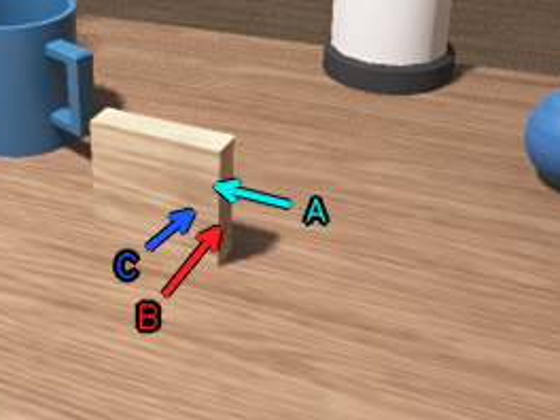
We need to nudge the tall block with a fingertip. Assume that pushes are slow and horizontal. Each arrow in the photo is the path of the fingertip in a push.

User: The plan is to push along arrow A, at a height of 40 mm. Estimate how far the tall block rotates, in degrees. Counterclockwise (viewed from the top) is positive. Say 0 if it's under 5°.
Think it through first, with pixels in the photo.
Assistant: The push goes from (288, 204) to (218, 186).
In the photo, it goes mostly left.
The center of mass is at (161, 186). Projected to the push's height, it's at (161, 172).
The push's line passes through the center of mass.
Pushing left, through the center of mass, slides it with almost no turn.
Answer: 0
